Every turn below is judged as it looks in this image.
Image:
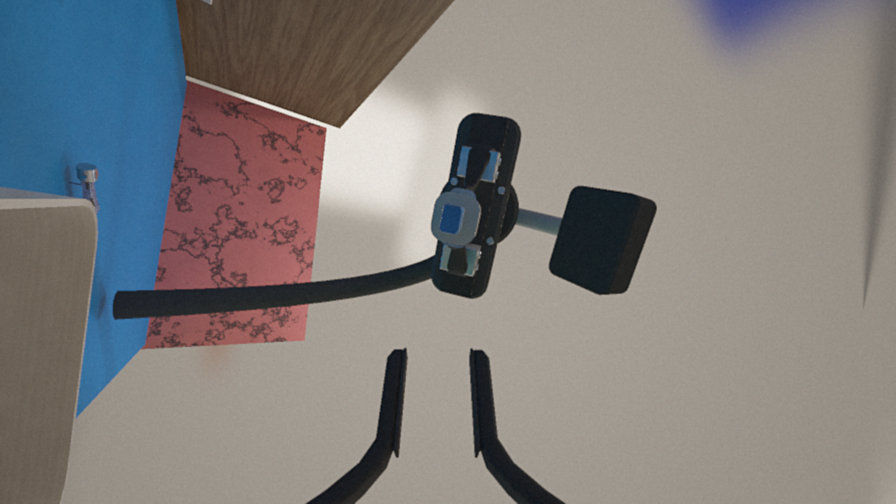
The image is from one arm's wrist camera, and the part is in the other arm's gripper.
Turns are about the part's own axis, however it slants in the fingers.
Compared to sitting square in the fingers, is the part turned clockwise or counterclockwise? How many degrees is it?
clockwise, 0.1°
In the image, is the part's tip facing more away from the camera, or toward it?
toward
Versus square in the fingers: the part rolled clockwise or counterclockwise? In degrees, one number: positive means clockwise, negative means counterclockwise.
+0.1
